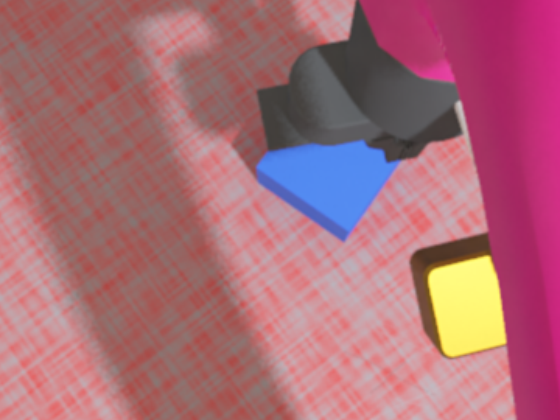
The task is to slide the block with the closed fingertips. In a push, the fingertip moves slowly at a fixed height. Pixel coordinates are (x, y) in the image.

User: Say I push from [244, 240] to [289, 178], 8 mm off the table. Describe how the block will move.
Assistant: It slides, and turns clockwise by about 25° (seen from above).
